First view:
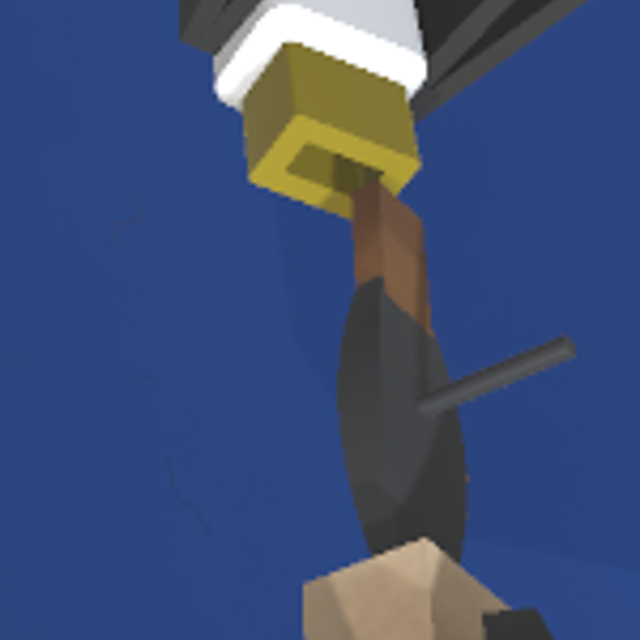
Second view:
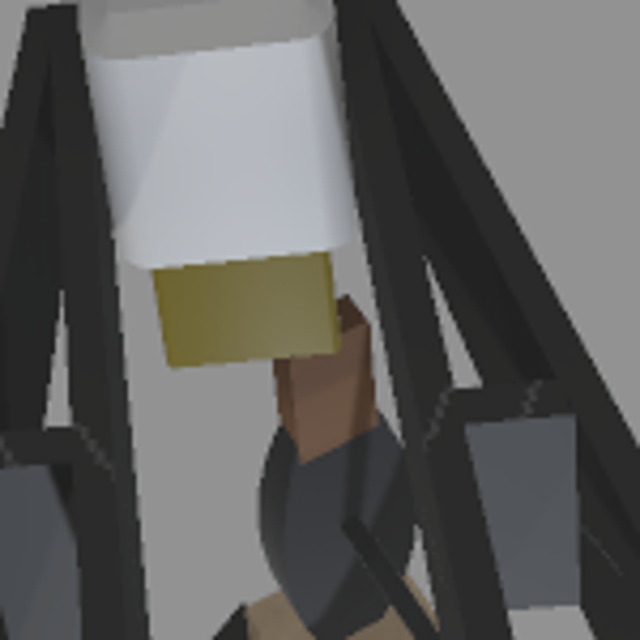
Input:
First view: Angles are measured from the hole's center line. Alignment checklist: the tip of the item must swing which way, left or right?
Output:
left
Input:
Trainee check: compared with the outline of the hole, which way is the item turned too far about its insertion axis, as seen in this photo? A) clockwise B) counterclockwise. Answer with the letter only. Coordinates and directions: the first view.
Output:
A
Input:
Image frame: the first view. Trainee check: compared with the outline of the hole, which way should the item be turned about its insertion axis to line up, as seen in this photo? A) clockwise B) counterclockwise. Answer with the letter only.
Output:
B
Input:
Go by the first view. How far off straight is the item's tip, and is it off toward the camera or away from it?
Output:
4°, toward the camera
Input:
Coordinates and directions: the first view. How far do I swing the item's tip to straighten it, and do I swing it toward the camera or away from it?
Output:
4°, away from the camera
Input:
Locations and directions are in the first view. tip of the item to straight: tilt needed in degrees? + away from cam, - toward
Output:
+4°
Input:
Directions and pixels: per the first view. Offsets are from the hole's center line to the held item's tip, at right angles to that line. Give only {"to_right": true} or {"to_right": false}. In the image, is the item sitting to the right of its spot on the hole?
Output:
{"to_right": true}
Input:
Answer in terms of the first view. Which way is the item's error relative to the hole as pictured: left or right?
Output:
Right
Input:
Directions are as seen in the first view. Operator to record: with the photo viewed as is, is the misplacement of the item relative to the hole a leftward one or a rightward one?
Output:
Rightward
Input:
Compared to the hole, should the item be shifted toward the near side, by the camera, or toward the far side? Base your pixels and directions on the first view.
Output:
Toward the near side, 2.2 mm.
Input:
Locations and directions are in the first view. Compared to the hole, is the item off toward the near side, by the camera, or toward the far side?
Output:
Toward the far side, 2.2 mm.
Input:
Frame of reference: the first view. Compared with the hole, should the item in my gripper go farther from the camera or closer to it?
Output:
It should go closer to the camera.
